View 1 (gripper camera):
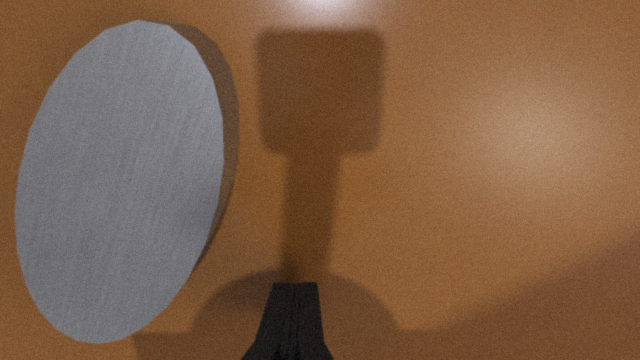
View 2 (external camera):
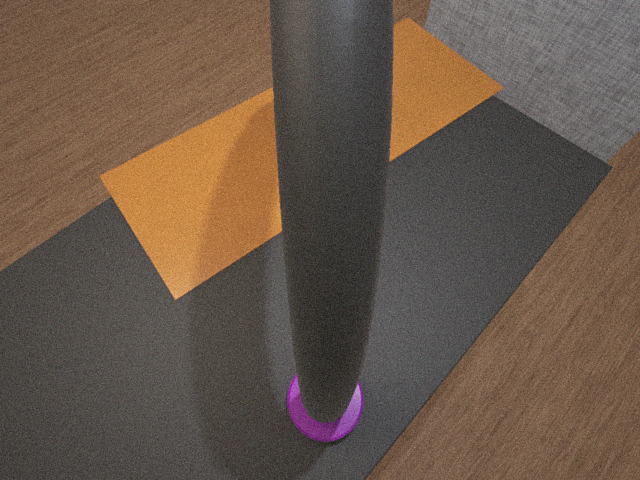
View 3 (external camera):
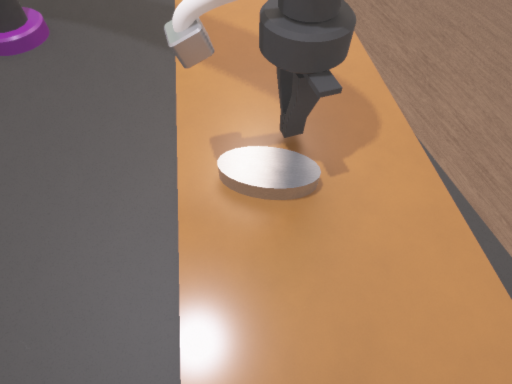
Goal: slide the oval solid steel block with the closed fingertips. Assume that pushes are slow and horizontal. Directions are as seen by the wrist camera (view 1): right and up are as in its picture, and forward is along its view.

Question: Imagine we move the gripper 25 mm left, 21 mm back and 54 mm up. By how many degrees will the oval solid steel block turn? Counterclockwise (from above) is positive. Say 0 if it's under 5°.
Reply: 25

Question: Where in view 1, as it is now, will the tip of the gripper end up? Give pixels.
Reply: (199, 139)

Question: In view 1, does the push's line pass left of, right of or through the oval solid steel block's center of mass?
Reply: Right of it
